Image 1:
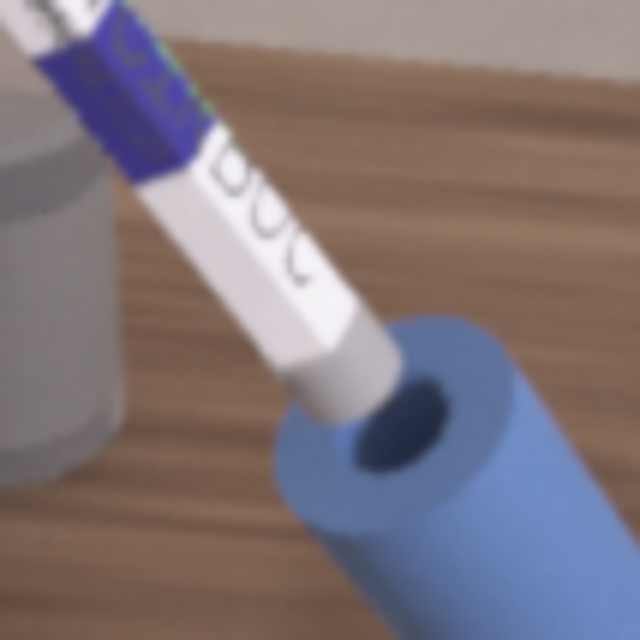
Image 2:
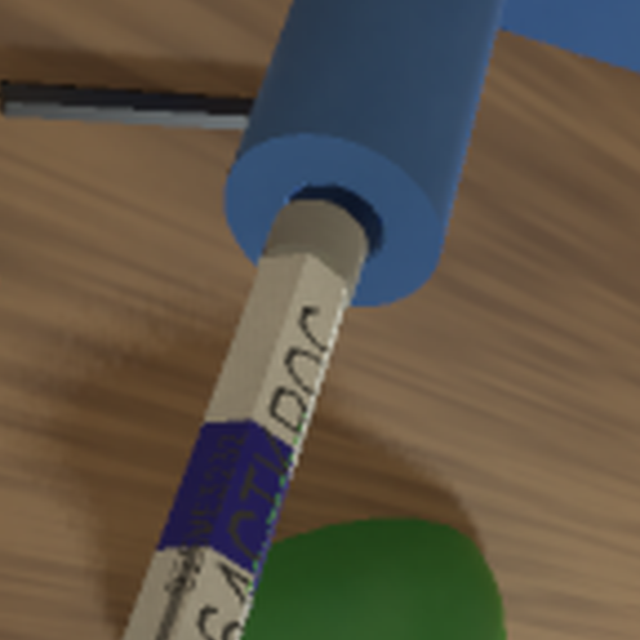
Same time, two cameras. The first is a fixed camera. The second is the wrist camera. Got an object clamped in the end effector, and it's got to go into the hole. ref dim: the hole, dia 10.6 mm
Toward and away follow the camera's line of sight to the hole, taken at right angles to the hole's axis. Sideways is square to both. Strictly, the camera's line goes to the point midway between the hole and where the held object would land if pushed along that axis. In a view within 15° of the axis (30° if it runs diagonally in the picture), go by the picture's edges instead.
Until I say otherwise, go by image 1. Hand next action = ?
Tilt the object's rear end 3° closer to the camera, pivoting on its leading end. Shift the object 0.8 mm right and 2.5 mm closer to the camera. Then guide it straight in.
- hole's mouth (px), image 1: (393, 423)
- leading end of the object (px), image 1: (355, 386)
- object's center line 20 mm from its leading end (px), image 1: (242, 241)
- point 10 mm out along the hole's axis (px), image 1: (343, 356)
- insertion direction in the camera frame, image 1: [0.34, 0.50, 0.80]
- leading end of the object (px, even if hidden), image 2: (322, 232)
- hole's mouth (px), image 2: (332, 225)
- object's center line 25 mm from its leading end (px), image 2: (265, 397)
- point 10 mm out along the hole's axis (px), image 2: (313, 289)
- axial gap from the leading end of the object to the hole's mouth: 4.1 mm
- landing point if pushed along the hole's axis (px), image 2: (330, 206)
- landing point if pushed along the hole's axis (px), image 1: (375, 413)
